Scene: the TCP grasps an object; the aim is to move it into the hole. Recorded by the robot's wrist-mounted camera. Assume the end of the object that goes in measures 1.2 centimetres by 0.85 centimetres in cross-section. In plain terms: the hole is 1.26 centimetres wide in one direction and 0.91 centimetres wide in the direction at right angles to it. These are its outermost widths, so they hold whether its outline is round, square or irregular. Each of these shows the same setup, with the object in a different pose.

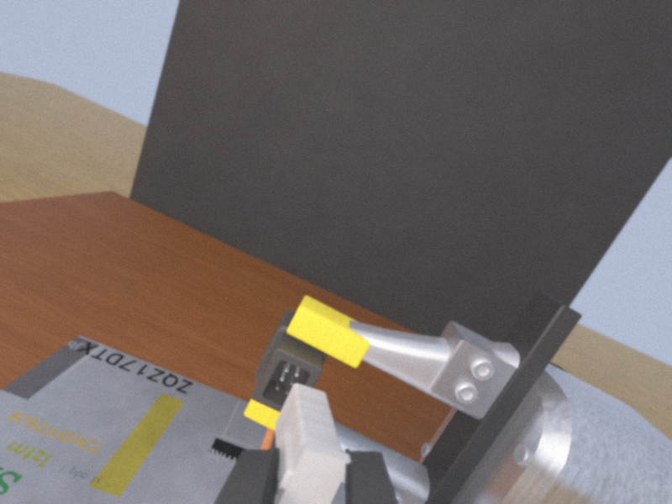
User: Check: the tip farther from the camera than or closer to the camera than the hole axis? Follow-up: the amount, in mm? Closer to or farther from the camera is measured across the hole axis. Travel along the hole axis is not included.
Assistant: 1.7 mm closer
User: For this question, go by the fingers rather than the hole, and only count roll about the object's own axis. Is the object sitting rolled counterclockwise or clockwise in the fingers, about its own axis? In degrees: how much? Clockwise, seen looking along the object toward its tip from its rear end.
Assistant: 25 degrees clockwise
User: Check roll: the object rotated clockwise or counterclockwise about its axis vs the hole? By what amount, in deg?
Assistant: 2 degrees counterclockwise
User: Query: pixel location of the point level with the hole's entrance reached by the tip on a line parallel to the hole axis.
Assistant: (304, 382)

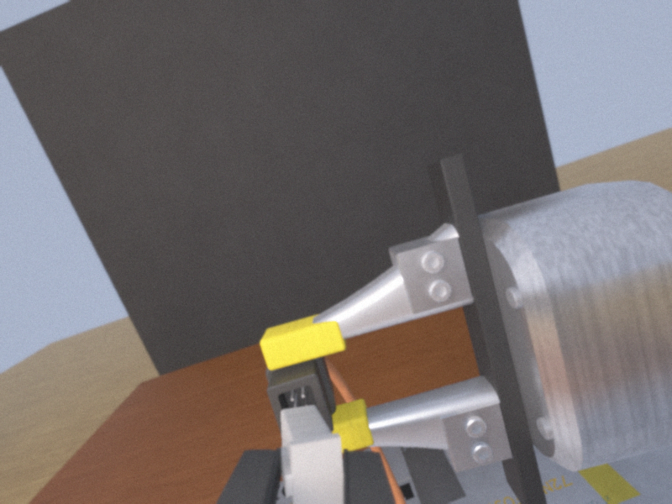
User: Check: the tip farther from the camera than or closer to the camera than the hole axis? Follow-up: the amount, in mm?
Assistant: 0.1 mm closer
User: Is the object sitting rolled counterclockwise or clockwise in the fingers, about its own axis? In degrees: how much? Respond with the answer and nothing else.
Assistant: 5 degrees counterclockwise
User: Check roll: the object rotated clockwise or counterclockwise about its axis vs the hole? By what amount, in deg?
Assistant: 14 degrees clockwise
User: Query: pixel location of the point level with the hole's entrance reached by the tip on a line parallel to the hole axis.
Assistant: (300, 410)
